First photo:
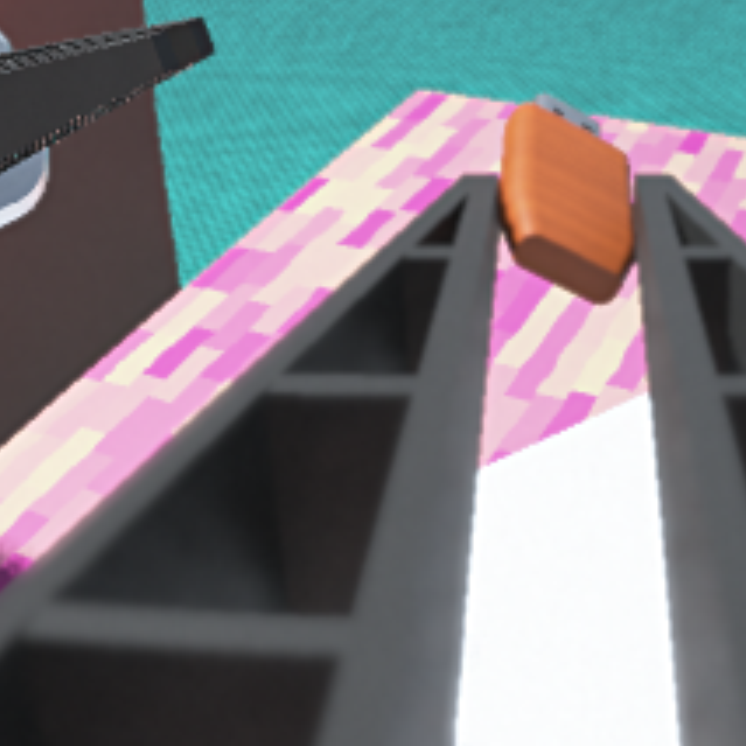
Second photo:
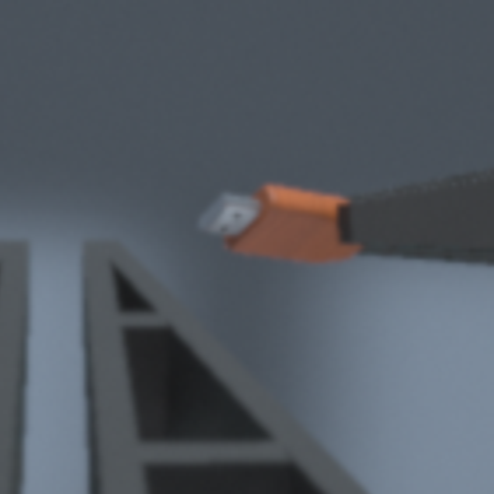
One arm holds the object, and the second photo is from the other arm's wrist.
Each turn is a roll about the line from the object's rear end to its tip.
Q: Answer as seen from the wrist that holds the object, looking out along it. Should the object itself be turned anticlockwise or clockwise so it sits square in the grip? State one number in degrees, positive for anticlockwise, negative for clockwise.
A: 31

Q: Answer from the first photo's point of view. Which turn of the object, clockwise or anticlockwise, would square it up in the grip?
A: anticlockwise

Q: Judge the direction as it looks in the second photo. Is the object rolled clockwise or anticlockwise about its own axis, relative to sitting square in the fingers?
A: anticlockwise
